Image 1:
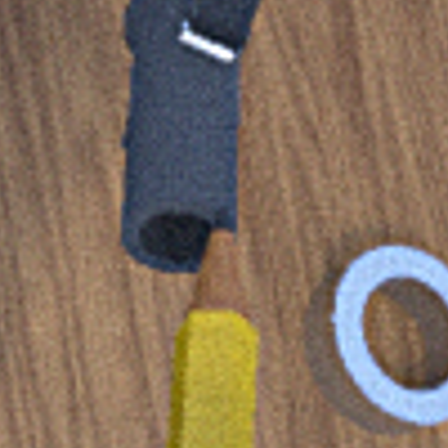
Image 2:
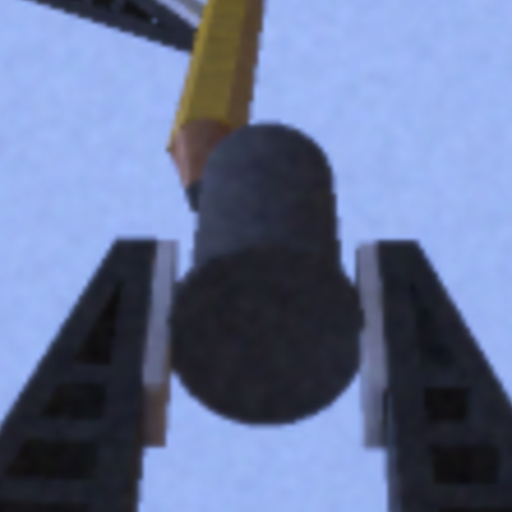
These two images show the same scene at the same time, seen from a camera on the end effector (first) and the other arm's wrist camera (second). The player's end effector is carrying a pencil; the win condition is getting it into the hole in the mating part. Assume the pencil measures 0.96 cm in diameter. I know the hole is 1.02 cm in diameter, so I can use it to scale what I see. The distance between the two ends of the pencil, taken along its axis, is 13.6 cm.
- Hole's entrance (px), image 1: (178, 238)
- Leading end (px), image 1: (224, 207)
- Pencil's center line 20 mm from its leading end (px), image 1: (216, 339)
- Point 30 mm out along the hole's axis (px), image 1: (171, 437)
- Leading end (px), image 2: (194, 208)
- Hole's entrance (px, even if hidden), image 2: (267, 186)
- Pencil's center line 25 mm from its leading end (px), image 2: (209, 134)
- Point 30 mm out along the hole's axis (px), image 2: (268, 107)
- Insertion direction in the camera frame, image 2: [-0.01, 0.29, -0.96]
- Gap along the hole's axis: 0 mm
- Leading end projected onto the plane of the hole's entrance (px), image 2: (194, 208)
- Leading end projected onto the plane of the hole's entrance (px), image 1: (224, 206)

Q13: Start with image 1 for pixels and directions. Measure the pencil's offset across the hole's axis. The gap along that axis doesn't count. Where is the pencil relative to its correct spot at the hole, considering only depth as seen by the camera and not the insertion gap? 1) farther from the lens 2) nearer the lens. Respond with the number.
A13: 2

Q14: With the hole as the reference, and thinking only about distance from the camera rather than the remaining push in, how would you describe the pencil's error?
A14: Closer to the camera than the target

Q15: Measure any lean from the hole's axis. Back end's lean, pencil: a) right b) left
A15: b

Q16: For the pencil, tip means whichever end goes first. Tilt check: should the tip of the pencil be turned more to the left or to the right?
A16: left

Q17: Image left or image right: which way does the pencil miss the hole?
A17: Image right

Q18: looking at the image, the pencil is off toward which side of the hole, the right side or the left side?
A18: the right side
